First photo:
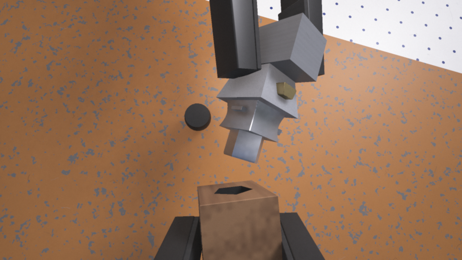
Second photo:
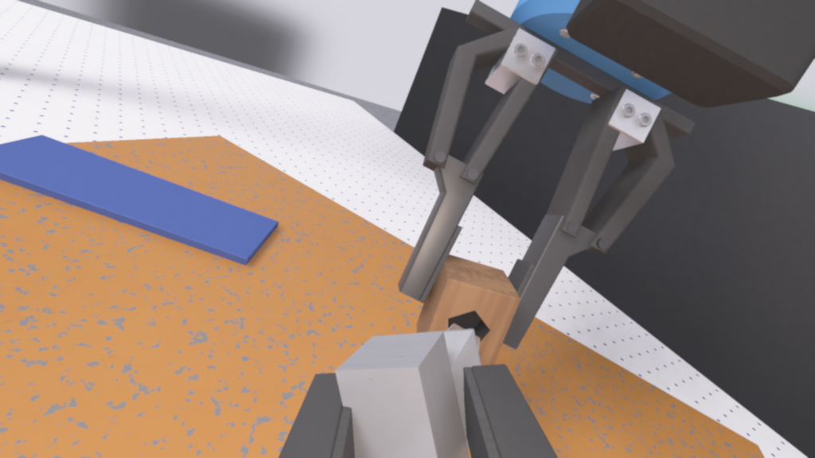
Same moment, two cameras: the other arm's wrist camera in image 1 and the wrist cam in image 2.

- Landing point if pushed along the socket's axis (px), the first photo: (243, 188)
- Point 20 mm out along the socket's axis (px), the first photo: (229, 145)
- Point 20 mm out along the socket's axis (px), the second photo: (475, 360)
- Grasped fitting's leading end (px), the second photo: (459, 346)
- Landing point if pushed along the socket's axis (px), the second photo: (455, 327)
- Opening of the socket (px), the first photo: (232, 190)
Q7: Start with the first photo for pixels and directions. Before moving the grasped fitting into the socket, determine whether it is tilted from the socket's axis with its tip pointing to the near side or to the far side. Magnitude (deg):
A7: 4° to the near side
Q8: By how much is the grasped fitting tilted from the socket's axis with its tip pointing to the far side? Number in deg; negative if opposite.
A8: -4
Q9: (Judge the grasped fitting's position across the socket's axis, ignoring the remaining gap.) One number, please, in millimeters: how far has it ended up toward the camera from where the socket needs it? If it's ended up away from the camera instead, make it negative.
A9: -1 mm
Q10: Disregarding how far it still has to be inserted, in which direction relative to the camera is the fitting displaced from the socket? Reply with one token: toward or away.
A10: away
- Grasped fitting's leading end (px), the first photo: (240, 159)
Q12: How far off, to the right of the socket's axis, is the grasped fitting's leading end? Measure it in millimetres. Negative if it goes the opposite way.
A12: 5
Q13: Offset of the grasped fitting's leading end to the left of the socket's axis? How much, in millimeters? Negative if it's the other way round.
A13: -5
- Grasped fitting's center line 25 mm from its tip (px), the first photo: (256, 107)
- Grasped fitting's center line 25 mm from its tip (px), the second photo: (439, 380)
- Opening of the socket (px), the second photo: (467, 330)
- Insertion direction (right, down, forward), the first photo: [0.08, 0.99, -0.06]
